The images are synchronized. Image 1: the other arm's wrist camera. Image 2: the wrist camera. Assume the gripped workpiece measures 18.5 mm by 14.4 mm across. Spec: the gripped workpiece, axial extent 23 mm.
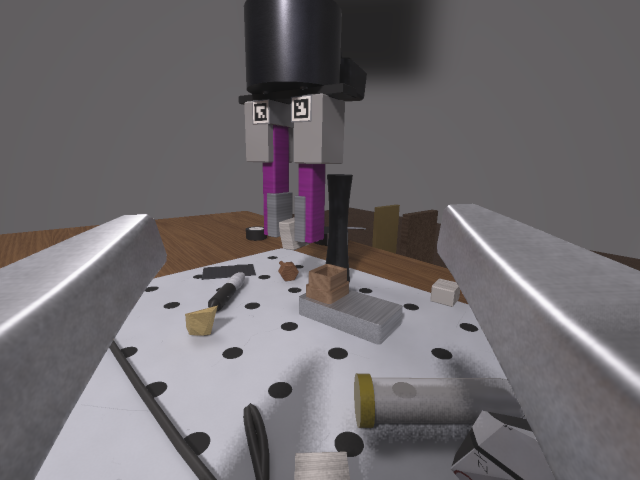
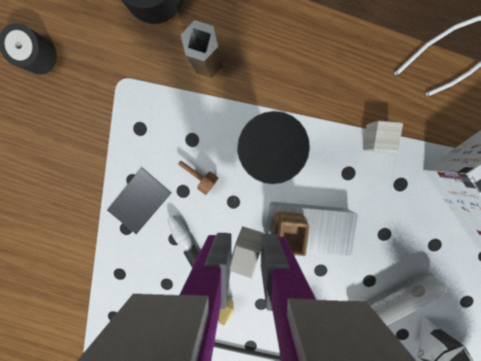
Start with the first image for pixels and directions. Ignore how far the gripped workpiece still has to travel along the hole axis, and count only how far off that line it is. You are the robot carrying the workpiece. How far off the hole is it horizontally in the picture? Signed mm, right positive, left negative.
-24.8 mm
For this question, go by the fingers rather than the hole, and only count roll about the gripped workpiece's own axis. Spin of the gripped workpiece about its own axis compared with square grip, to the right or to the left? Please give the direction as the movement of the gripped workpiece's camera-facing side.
left
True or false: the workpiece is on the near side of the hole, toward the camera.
False
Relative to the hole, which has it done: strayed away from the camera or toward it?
away
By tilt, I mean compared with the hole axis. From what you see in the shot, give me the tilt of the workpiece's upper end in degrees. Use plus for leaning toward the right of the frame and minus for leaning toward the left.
-11.0°
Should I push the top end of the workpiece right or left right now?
Right
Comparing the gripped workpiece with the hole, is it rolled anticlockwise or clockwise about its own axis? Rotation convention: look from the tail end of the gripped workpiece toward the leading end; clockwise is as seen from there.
clockwise
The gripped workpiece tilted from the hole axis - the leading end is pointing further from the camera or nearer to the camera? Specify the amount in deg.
0.5° nearer
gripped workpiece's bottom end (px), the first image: [297, 246]
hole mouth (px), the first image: [328, 270]
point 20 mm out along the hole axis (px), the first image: [328, 245]
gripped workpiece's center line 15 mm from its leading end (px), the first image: [293, 229]
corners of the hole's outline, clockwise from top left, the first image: [312, 271], [327, 265], [343, 269], [329, 275]
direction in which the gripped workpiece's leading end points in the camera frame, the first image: [0.18, 0.95, 0.24]
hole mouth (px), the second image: [294, 239]
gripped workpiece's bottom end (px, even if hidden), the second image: [249, 240]
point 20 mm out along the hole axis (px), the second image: [302, 253]
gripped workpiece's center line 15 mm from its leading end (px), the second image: [245, 253]
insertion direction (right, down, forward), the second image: [0.03, -0.12, 0.99]
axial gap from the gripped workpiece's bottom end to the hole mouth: 12.6 mm
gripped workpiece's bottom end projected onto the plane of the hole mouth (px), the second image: [249, 233]
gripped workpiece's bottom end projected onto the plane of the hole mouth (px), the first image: [297, 261]
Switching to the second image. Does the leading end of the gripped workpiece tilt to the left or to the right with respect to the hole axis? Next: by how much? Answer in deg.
10.8° right
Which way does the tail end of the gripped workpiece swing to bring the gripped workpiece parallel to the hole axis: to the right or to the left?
right
